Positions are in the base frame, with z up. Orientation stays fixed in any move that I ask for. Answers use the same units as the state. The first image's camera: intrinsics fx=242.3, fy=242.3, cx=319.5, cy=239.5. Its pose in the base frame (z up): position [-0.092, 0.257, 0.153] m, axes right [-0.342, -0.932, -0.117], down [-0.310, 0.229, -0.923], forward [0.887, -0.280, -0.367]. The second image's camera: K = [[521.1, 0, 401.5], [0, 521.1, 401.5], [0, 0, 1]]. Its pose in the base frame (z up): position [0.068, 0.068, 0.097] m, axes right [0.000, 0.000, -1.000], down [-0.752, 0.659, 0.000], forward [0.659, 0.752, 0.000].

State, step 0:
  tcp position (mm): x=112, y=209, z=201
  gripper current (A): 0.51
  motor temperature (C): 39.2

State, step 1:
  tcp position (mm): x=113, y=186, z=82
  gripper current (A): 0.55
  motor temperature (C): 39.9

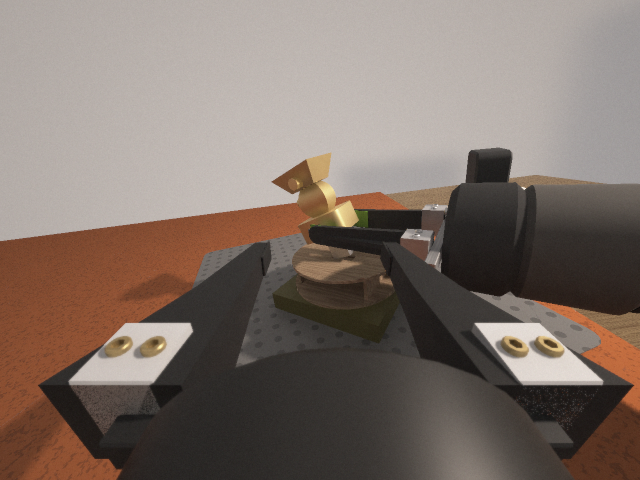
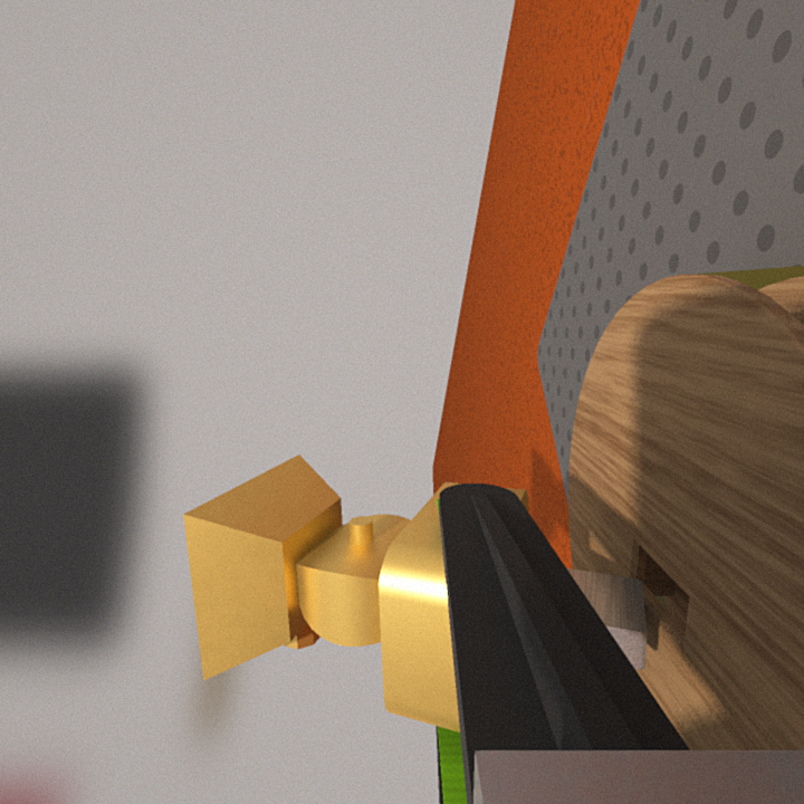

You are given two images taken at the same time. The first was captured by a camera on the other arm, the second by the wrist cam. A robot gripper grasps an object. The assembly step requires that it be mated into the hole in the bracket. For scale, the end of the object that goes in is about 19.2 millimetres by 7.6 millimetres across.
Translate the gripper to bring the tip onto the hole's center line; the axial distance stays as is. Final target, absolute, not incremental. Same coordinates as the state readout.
x=119, y=184, z=82
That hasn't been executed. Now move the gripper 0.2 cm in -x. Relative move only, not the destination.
x=-2, y=0, z=0
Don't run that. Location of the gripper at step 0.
x=112, y=209, z=201
